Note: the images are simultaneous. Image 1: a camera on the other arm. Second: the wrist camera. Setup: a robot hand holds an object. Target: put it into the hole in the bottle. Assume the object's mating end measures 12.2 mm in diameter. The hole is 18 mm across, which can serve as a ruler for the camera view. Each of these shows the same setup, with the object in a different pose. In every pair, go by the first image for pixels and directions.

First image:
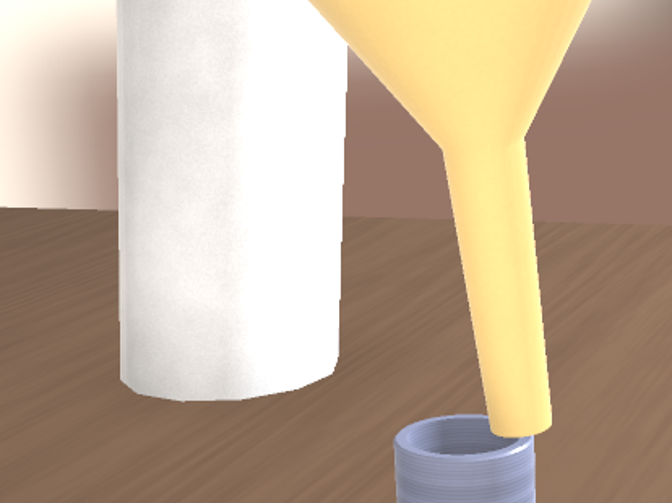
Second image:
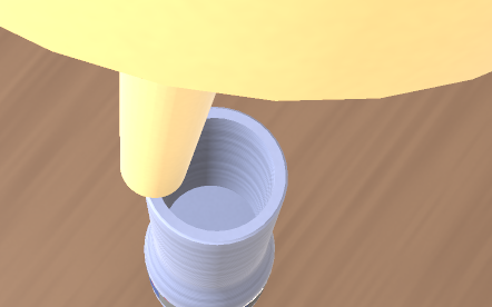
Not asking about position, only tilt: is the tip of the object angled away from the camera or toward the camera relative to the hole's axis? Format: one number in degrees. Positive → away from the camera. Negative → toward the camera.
3

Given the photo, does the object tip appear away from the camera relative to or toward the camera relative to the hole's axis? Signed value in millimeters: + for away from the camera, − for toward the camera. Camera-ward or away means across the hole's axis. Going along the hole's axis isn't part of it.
2.1
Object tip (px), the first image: [521, 425]

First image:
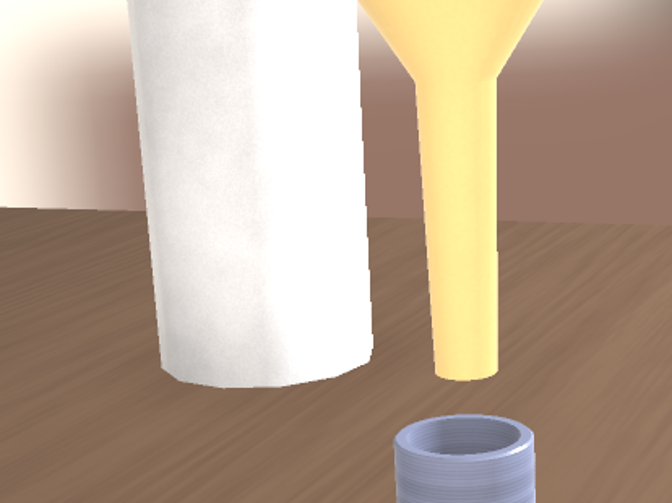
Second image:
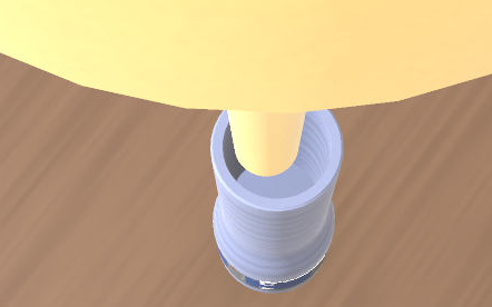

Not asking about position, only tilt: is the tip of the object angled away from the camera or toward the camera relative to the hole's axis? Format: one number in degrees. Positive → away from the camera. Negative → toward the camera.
0

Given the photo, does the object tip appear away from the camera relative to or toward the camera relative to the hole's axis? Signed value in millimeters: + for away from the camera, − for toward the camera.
3.8
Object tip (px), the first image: [466, 371]
